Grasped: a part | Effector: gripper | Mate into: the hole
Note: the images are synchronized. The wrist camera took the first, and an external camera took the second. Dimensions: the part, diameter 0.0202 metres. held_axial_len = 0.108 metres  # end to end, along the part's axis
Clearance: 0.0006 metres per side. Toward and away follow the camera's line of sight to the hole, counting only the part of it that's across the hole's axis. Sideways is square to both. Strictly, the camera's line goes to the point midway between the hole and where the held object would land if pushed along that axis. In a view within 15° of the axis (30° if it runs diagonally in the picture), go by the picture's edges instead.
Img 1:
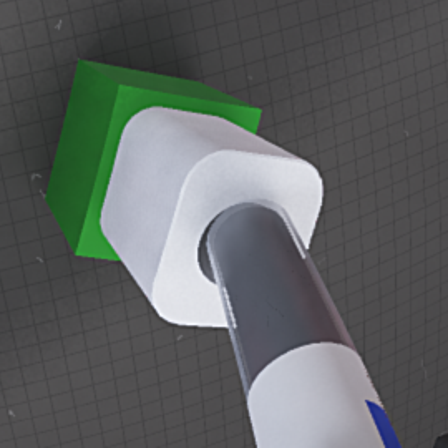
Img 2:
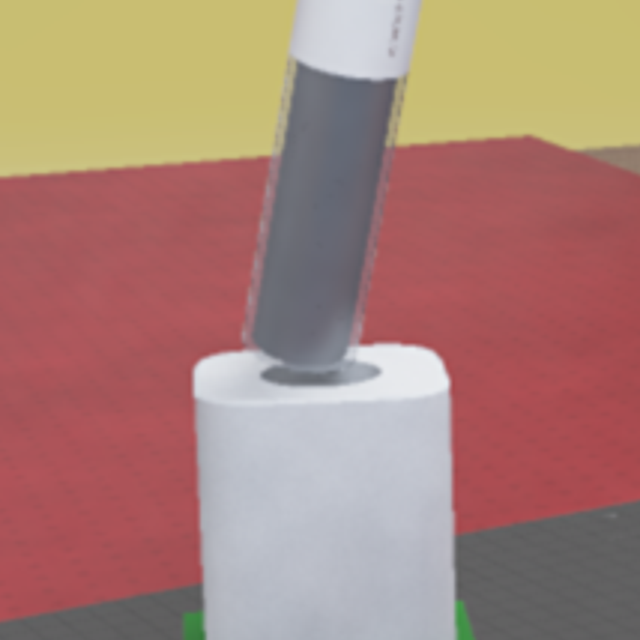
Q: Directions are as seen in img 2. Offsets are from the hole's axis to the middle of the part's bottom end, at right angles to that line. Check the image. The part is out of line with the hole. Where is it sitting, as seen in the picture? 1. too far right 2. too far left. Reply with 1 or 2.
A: 2

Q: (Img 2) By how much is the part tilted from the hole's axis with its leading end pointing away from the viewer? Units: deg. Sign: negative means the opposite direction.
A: 10.1

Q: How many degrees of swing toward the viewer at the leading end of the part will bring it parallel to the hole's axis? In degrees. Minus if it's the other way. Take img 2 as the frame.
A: 10.1

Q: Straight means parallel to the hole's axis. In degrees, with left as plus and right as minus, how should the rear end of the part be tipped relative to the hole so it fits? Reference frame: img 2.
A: +11.1°

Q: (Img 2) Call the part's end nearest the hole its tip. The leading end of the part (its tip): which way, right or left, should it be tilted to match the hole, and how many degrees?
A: Right, 11.1°

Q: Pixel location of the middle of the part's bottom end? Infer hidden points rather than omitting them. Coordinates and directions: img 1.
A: (249, 235)

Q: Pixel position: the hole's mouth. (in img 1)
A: (239, 245)

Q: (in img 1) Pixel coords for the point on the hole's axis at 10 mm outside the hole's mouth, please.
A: (257, 261)

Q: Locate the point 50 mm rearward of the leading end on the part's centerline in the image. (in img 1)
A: (301, 375)

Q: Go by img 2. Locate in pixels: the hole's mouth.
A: (321, 373)

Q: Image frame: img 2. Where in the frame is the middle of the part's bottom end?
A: (298, 352)

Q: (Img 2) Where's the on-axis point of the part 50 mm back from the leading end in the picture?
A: (345, 81)

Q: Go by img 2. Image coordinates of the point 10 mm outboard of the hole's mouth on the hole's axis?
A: (319, 317)

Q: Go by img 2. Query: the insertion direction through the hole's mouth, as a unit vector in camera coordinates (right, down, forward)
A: [0.04, 0.98, 0.19]

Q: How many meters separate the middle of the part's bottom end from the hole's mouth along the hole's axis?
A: 0.0040 m

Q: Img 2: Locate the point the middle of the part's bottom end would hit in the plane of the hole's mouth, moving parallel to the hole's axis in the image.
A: (299, 374)

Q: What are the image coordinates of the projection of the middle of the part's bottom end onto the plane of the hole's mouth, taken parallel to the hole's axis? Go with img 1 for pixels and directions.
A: (242, 230)

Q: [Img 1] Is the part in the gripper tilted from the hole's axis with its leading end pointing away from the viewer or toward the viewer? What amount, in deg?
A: away, 3.9°
